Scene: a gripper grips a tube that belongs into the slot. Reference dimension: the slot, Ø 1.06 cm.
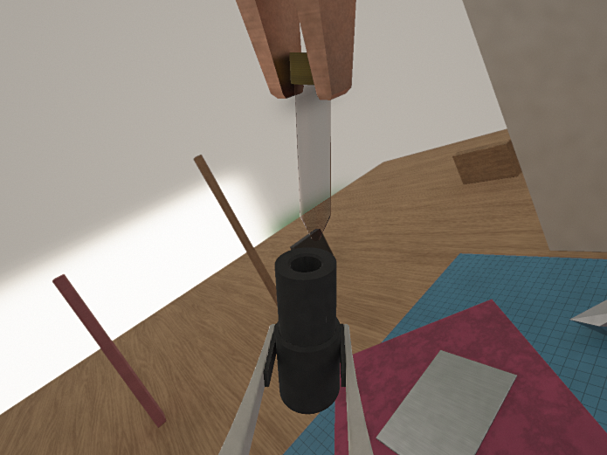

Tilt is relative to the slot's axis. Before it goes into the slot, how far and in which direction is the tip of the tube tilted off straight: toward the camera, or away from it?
4° away from the camera
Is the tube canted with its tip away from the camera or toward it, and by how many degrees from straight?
Tip away from the camera, 4°
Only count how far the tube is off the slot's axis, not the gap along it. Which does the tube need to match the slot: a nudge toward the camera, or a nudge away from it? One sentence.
It needs a nudge toward the camera.
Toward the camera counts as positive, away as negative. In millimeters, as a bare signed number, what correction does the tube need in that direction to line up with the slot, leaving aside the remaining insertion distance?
2
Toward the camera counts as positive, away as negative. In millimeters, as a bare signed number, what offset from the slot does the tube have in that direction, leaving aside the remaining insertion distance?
-2
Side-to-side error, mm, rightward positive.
4 mm
